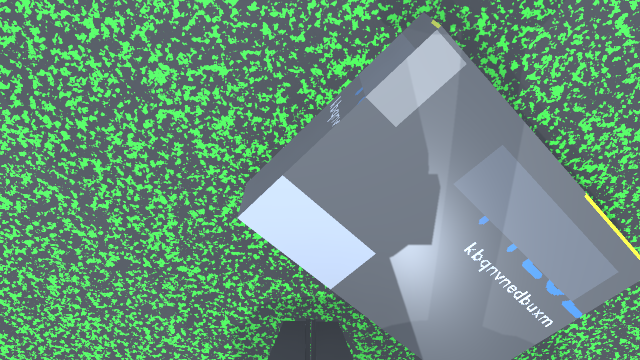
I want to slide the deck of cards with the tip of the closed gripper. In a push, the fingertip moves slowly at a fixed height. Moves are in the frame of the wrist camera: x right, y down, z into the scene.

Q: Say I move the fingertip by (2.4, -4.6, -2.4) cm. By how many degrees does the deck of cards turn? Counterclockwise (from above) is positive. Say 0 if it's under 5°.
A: -35
